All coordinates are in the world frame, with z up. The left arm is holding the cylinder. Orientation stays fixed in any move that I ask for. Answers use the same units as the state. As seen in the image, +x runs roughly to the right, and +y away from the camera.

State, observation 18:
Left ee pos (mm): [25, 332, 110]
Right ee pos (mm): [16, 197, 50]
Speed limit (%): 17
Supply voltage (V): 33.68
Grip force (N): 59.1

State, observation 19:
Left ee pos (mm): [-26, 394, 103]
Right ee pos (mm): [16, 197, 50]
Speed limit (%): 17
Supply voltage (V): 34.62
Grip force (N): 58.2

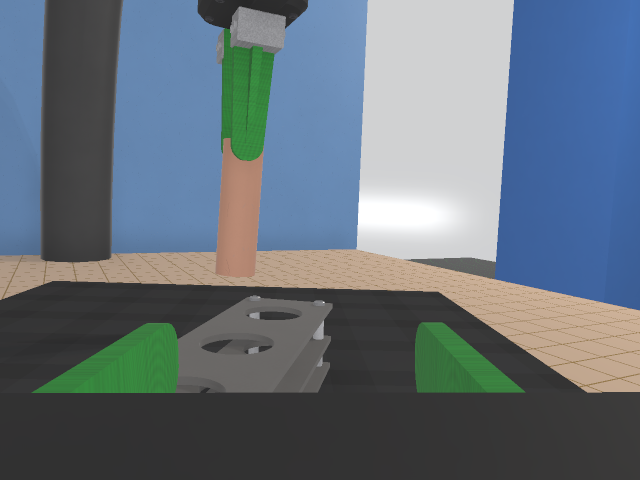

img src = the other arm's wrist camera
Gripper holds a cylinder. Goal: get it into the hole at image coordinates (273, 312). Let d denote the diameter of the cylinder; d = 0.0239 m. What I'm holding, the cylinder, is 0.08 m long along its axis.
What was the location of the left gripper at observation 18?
[25, 332, 110]
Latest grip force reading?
58.2 N
